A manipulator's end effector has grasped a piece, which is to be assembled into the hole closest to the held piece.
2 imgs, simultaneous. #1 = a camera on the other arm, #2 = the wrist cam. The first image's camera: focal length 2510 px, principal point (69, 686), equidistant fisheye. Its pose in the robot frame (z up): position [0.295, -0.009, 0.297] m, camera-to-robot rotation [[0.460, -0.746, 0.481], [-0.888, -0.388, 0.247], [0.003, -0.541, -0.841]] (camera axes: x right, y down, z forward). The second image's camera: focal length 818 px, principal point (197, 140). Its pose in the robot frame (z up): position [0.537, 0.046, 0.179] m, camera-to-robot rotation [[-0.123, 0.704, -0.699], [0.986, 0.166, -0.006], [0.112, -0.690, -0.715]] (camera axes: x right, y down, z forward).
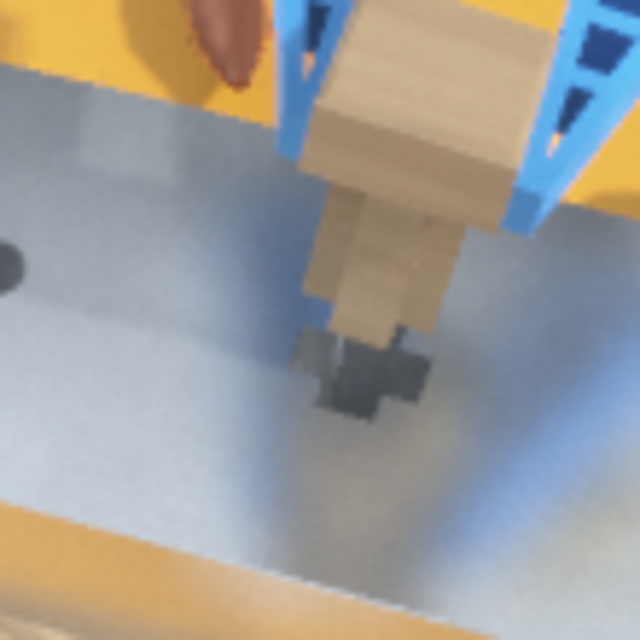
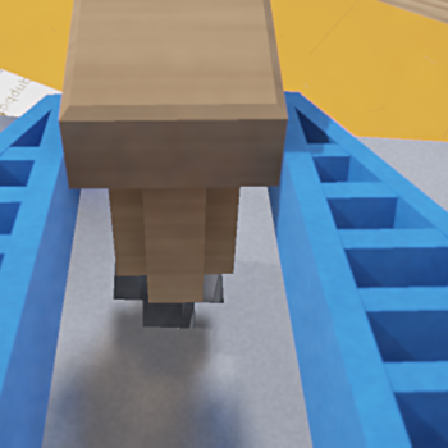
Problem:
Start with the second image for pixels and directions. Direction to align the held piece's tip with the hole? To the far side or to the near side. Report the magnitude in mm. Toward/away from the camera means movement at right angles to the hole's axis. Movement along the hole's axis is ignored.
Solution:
far side, 2.4 mm
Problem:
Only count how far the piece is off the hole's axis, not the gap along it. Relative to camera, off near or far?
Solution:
Near
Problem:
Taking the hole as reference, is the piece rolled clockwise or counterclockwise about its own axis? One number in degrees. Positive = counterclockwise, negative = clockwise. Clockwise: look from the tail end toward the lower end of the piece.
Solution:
0
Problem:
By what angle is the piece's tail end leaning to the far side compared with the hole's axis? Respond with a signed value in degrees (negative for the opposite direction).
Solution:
-1
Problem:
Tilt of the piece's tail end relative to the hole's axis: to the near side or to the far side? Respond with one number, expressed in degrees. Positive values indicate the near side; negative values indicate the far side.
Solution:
1
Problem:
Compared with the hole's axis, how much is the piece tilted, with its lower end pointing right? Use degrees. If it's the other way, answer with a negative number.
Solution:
6
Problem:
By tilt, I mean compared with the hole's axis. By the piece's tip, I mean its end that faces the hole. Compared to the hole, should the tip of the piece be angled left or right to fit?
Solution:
Left.
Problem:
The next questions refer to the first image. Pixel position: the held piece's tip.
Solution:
(374, 291)
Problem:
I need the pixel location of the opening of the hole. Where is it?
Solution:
(360, 363)
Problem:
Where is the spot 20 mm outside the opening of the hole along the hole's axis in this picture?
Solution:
(377, 242)
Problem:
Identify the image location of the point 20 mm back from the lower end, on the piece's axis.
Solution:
(410, 169)
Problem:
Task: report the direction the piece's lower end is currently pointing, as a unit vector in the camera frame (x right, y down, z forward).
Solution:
[-0.10, 0.51, 0.85]
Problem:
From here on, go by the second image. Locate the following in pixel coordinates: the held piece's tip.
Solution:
(175, 253)
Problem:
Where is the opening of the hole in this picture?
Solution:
(168, 279)
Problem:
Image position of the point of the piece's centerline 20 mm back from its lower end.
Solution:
(173, 148)
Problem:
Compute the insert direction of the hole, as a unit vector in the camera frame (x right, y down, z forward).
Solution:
[-0.11, 0.69, 0.71]
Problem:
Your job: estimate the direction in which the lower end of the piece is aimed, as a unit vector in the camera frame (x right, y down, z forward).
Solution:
[-0.01, 0.69, 0.72]
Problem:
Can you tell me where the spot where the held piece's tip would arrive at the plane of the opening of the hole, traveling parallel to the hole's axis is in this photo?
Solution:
(168, 294)
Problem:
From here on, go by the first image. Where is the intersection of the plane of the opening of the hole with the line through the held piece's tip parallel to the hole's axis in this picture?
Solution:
(365, 348)
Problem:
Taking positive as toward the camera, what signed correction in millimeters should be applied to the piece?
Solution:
+2.4 mm
